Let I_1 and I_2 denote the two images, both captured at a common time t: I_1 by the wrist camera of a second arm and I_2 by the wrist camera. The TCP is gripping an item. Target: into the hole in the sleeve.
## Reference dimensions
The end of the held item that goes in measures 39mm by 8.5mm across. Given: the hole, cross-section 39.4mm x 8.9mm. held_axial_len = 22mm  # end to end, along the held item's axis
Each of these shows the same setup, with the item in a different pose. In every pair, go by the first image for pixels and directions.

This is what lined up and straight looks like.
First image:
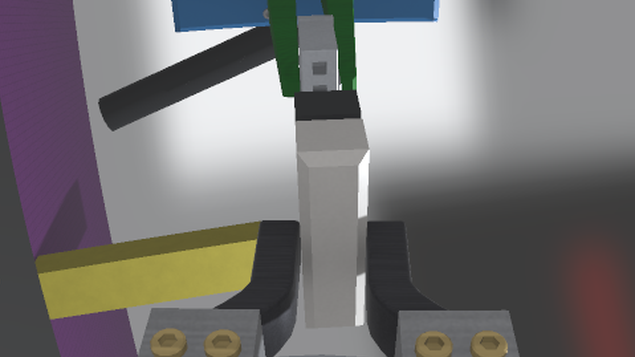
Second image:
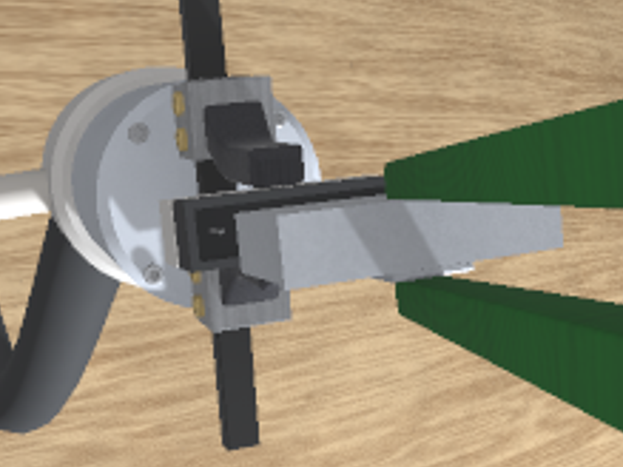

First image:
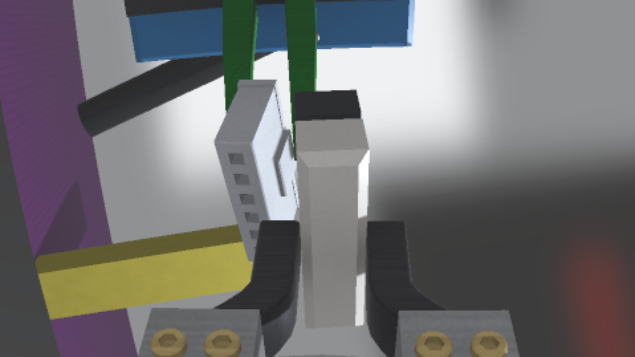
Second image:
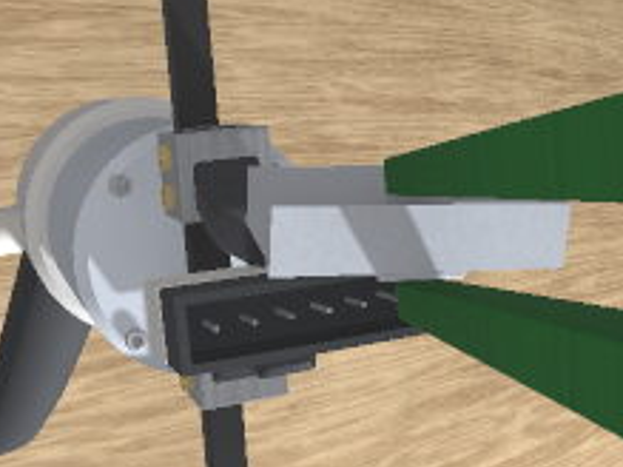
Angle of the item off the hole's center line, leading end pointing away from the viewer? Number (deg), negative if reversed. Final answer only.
9.8
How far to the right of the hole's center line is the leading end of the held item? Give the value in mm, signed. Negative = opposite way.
-17.0
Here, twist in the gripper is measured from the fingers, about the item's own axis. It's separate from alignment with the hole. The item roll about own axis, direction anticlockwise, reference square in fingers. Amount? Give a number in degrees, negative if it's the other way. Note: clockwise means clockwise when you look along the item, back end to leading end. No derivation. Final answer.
-5.8
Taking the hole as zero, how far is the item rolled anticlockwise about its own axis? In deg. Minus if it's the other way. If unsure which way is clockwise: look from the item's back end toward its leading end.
-4.5
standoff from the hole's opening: 4.9 mm

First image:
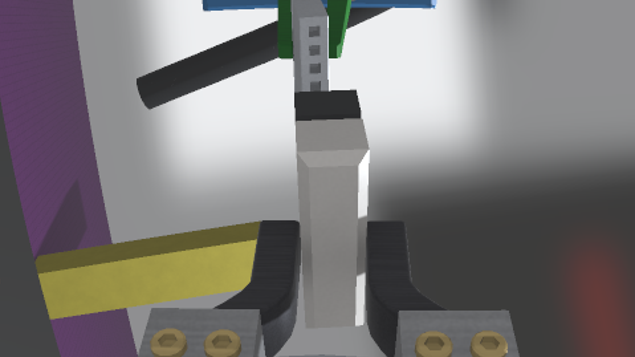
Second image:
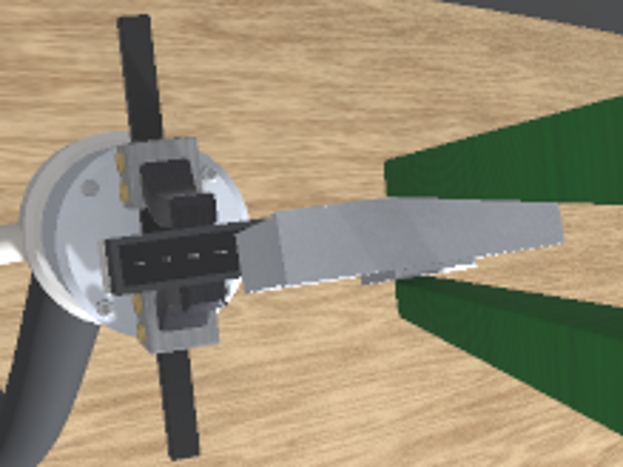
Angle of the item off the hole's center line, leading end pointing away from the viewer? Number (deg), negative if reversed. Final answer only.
-0.1
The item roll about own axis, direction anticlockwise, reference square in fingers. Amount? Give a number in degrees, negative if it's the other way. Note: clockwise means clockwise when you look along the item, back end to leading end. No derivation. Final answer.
-0.1
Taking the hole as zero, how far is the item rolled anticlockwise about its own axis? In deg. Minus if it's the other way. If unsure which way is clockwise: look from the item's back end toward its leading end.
0.0
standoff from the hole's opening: 65.5 mm

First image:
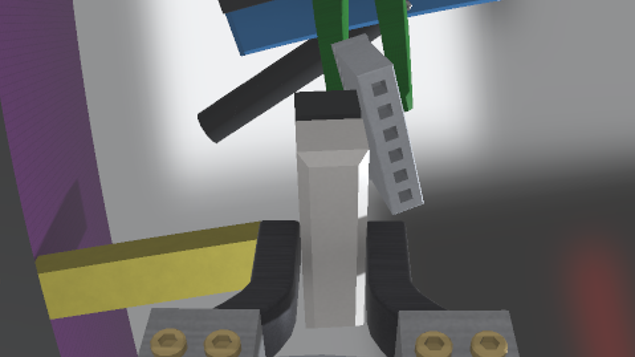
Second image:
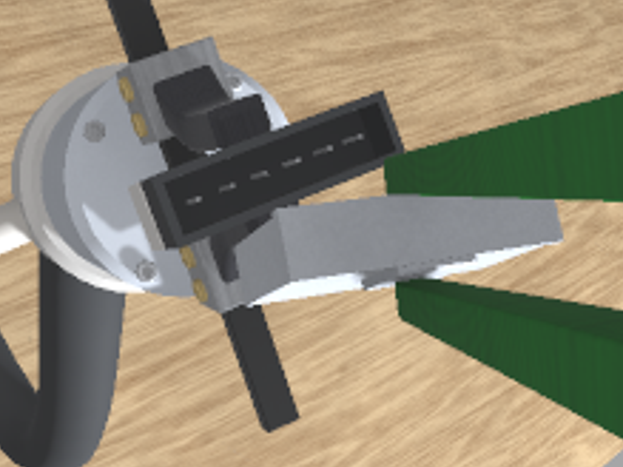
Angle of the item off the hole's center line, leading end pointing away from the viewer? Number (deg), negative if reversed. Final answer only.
-2.8
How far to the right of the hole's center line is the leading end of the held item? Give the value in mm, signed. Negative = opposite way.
16.0
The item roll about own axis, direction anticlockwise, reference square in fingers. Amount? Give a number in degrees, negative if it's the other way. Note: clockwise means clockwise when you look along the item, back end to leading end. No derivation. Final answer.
-0.4
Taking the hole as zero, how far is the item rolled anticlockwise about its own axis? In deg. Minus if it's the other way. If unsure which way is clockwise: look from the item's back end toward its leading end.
-13.8
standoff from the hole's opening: 15.2 mm
